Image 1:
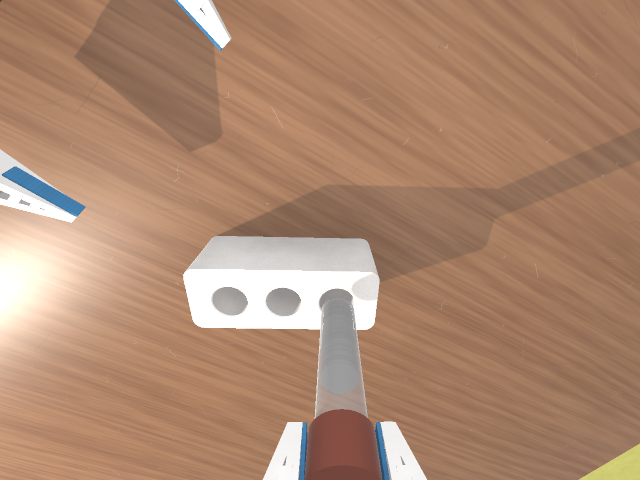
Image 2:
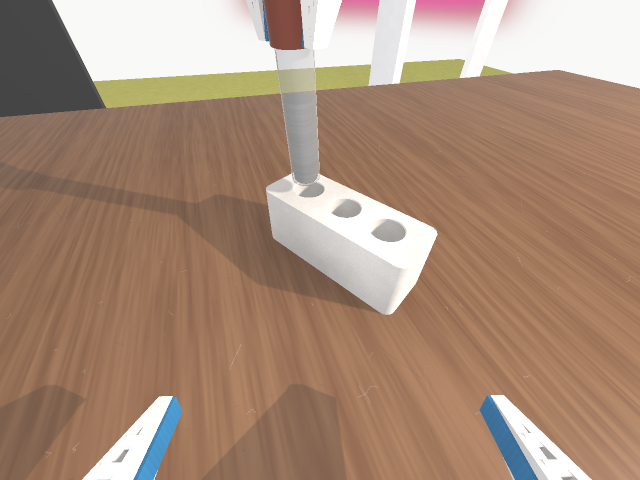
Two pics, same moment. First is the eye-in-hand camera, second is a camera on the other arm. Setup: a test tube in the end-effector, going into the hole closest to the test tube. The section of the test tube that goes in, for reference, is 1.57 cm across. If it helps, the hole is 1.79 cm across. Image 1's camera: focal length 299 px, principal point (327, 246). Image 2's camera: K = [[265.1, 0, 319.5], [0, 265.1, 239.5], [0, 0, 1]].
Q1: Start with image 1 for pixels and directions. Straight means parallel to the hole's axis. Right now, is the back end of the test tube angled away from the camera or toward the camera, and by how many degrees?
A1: Toward the camera, 7 degrees

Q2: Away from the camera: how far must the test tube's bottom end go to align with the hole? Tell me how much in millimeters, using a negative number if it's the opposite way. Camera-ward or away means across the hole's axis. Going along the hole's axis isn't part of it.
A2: +2.1

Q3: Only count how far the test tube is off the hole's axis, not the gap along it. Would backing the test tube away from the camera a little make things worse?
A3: No
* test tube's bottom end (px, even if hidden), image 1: (337, 310)
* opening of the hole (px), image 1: (337, 303)
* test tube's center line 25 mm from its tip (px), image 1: (338, 343)
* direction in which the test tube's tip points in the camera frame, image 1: [0.02, -0.34, 0.94]
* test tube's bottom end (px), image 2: (306, 178)
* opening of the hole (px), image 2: (308, 188)
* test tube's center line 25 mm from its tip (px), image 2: (302, 137)
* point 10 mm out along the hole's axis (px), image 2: (308, 173)
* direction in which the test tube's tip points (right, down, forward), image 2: [0.04, 0.65, 0.76]
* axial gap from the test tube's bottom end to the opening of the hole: 7.8 mm
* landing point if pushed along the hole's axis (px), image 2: (306, 190)
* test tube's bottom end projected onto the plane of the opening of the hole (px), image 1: (337, 300)
